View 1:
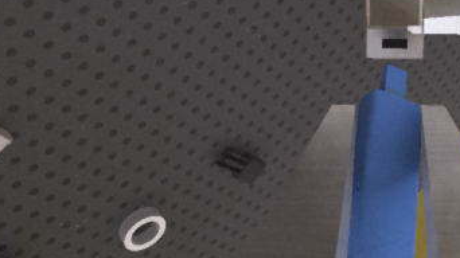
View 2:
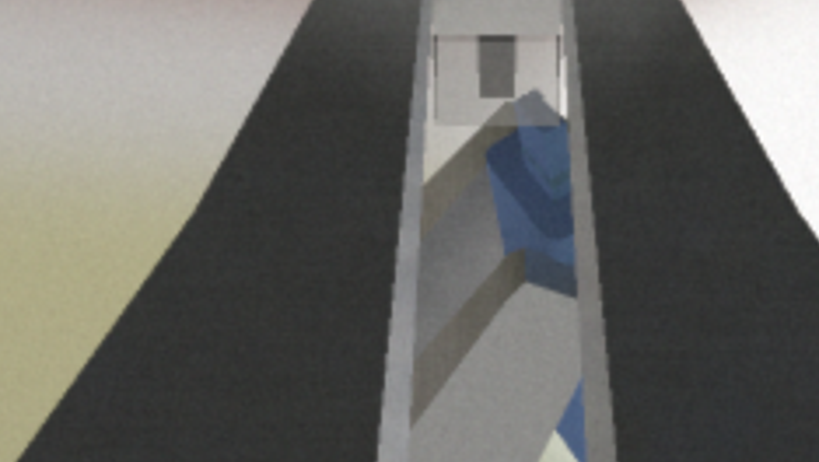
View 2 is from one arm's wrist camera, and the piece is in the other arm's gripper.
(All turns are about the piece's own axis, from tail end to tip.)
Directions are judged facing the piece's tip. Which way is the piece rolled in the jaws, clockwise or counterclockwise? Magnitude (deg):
Counterclockwise, 31 deg

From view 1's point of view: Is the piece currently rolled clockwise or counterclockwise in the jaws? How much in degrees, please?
Clockwise, 31 deg

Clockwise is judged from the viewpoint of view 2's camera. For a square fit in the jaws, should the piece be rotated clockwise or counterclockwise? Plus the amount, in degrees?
Clockwise, 31 deg

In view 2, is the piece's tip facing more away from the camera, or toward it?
Toward

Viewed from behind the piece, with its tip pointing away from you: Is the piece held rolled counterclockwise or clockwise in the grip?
Clockwise
